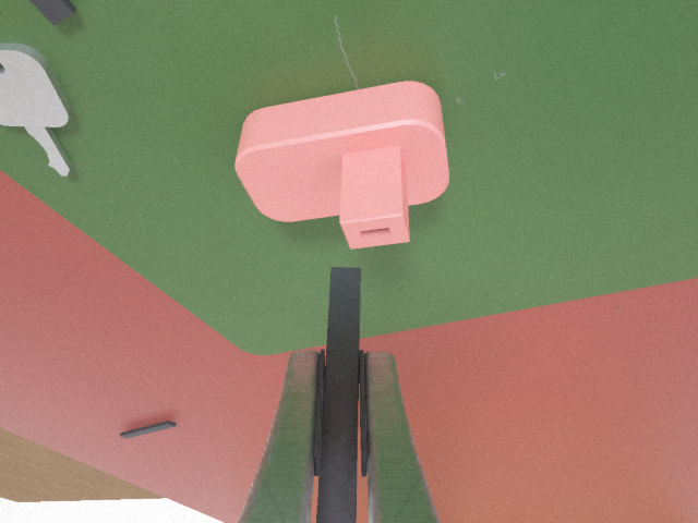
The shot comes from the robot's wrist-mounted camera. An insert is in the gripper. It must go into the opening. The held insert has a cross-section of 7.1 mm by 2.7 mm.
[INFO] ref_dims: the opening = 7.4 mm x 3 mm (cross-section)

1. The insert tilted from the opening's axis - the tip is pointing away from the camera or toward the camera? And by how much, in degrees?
0 degrees
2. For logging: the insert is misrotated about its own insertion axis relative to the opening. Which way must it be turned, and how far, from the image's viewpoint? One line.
counterclockwise 15 degrees
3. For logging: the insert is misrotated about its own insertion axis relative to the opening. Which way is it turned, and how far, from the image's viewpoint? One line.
clockwise 15 degrees
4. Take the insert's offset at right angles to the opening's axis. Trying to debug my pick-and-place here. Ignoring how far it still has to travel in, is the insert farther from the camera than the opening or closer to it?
Farther
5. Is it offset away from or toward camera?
Away
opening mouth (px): (375, 233)
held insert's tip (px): (345, 270)
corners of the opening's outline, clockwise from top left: (359, 231), (389, 227), (391, 235), (362, 238)
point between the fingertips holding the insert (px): (342, 358)
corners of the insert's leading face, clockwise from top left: (330, 266), (361, 267), (360, 274), (331, 273)
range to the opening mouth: 13.1 cm
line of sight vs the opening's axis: 51 degrees
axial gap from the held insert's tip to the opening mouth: 10.3 mm
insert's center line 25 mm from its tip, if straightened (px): (342, 368)
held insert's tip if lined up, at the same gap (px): (375, 267)
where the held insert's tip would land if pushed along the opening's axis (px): (347, 236)
